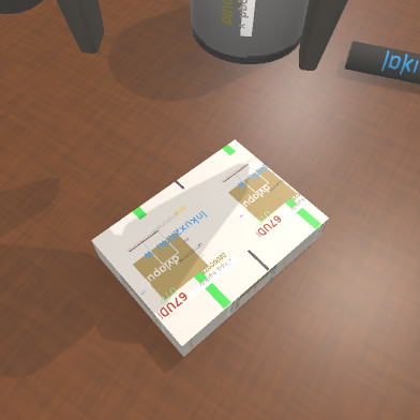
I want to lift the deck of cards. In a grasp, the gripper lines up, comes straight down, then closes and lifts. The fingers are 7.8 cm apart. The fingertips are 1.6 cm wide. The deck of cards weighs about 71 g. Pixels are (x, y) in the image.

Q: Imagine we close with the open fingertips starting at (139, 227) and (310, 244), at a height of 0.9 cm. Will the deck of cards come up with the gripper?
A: No.
